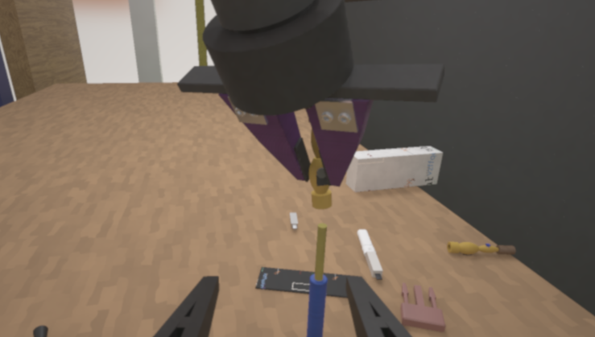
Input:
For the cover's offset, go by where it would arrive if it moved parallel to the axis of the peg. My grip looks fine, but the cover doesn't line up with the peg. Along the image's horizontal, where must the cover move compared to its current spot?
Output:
To the right of it.
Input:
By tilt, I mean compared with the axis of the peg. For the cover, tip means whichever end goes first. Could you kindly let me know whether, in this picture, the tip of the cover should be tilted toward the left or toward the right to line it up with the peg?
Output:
The tip should be tilted toward the left.
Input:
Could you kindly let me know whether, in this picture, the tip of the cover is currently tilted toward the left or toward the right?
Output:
The tip is tilted toward the right.
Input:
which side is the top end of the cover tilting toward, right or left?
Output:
left
